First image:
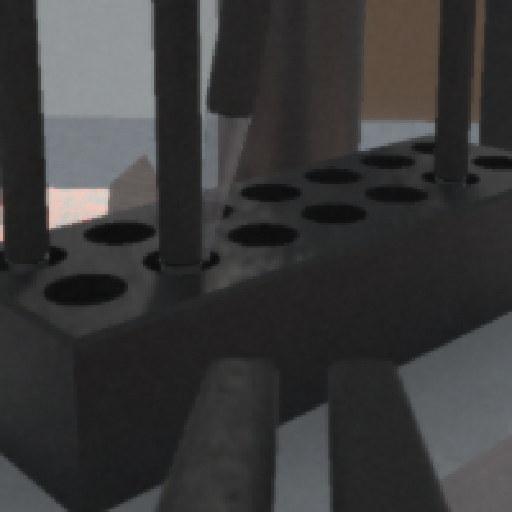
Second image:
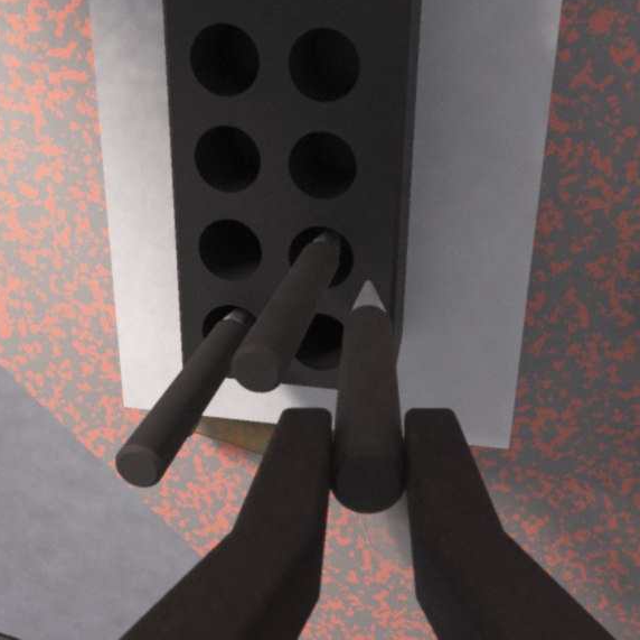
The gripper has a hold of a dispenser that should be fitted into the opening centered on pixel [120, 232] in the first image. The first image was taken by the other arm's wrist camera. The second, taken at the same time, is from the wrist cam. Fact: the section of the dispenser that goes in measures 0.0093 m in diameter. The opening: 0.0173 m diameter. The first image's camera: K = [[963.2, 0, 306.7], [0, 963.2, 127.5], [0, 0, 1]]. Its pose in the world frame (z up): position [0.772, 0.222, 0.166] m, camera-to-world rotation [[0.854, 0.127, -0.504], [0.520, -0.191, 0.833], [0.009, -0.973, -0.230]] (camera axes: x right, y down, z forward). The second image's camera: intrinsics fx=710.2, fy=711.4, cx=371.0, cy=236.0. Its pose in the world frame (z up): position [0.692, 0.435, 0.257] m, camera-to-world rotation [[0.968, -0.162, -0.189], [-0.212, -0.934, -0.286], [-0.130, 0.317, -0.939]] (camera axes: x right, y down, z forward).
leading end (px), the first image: (204, 258)
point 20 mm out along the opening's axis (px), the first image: (117, 152)
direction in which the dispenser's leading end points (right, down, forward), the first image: [-0.18, 0.95, 0.24]
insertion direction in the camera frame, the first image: [-0.01, 0.97, 0.23]
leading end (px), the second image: (368, 284)
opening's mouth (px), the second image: (229, 250)
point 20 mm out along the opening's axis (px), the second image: (203, 278)
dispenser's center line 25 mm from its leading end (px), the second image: (368, 315)
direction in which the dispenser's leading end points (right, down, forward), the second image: [0.00, -0.21, 0.98]
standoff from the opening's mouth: 5.2 mm
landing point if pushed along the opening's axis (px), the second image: (371, 276)
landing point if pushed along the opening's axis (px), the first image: (204, 281)

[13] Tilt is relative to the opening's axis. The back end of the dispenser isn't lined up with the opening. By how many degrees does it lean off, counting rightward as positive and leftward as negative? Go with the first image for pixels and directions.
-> +10°

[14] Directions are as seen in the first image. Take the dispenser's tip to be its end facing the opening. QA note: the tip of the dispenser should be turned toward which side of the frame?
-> Right

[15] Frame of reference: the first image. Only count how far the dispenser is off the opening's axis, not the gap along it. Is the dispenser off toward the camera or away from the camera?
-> toward the camera

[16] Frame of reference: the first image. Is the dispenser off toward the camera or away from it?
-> toward

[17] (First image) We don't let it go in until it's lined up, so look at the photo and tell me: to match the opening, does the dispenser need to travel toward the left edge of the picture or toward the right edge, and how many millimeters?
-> Toward the left edge, 18.4 mm

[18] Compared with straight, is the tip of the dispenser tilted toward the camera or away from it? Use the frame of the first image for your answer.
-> The tip is tilted 2° away from the camera.

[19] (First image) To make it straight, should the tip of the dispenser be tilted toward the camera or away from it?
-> The tip should be tilted 2° toward the camera.
